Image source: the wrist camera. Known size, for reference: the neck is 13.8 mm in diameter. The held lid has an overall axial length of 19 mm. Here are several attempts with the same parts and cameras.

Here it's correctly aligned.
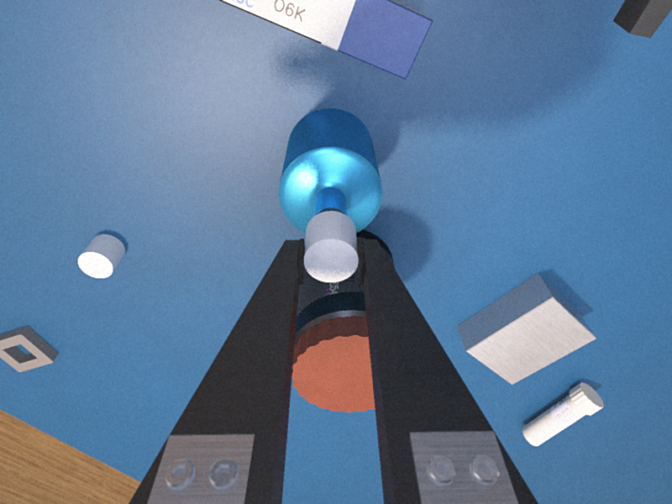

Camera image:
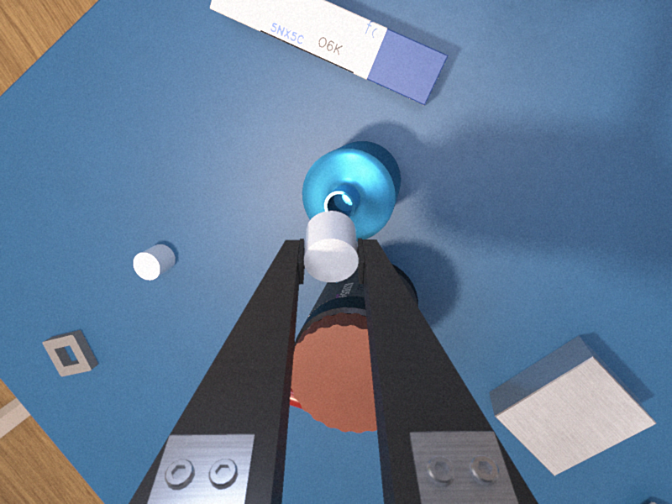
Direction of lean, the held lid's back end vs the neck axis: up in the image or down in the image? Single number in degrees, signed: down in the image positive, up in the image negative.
17
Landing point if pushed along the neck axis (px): [342, 217]
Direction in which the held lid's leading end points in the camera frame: [-0.01, -0.59, 0.81]
